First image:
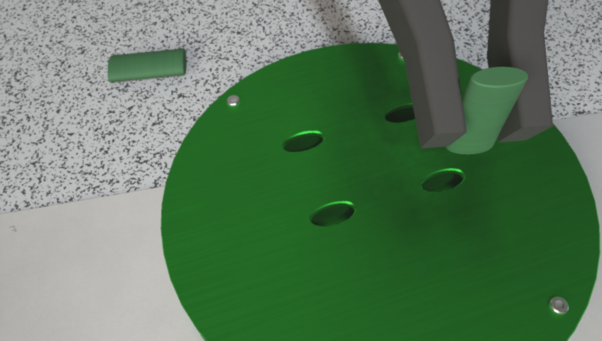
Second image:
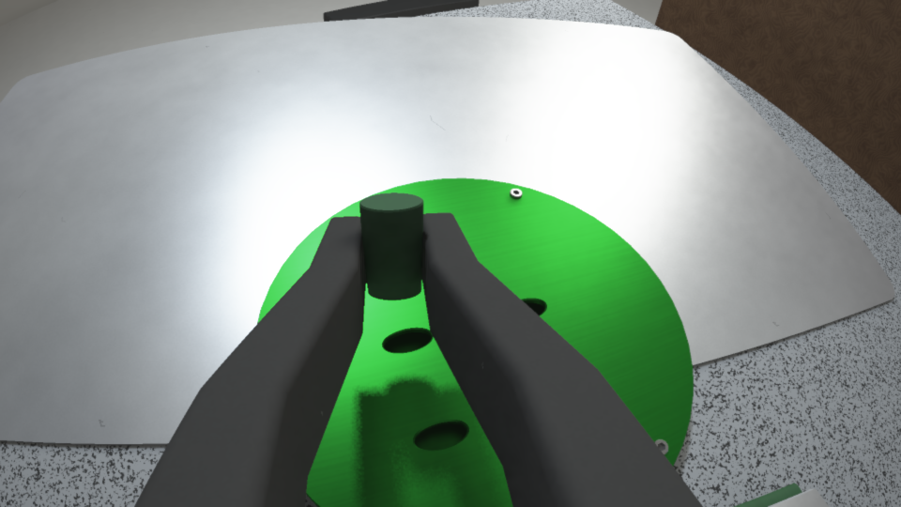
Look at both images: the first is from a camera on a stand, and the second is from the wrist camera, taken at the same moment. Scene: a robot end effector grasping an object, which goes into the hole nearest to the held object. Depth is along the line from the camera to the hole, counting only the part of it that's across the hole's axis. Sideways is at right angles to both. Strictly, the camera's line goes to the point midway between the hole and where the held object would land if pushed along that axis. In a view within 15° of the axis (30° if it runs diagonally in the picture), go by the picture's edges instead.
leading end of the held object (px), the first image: (469, 145)
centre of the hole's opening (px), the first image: (442, 180)
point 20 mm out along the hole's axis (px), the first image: (452, 148)
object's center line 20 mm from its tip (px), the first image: (485, 109)
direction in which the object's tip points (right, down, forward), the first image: [0.02, 0.51, 0.86]
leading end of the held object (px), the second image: (394, 291)
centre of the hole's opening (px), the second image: (407, 340)
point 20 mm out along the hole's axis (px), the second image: (408, 307)
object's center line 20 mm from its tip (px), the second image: (392, 244)
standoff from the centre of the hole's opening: 2.5 cm
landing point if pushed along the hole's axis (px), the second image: (395, 333)
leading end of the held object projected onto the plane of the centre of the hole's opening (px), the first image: (455, 185)
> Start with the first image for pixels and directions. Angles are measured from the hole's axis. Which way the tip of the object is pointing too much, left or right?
It points too much to the left.
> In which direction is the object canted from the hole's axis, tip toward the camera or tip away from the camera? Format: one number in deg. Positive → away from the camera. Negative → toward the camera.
+3
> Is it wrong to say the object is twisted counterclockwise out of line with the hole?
Yes
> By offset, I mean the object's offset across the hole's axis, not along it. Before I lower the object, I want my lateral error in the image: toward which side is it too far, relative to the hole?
The right.
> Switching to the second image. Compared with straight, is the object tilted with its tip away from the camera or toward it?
It's tilted with its tip toward the camera.
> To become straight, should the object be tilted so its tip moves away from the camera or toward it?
It should be tilted so its tip moves away from the camera.
